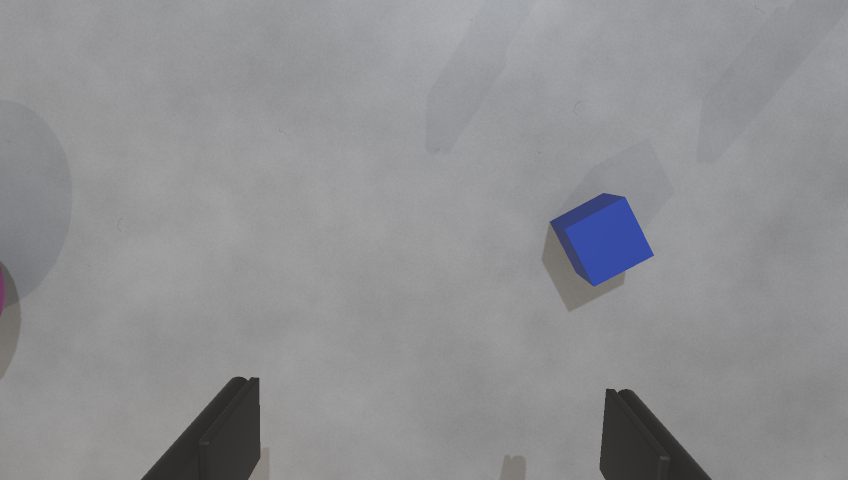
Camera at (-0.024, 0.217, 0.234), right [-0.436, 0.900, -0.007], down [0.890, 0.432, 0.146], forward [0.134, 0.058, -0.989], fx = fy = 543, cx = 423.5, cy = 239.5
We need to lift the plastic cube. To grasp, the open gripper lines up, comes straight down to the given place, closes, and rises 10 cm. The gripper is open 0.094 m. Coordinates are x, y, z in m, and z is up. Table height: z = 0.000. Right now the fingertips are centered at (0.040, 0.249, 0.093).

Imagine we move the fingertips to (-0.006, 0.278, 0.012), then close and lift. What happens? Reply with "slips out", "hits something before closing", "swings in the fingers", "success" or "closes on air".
success

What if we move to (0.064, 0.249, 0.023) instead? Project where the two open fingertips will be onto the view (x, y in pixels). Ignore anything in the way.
(289, 387) and (519, 394)

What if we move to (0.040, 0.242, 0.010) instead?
(304, 319) and (525, 326)

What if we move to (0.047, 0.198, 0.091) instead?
(82, 358) and (423, 369)
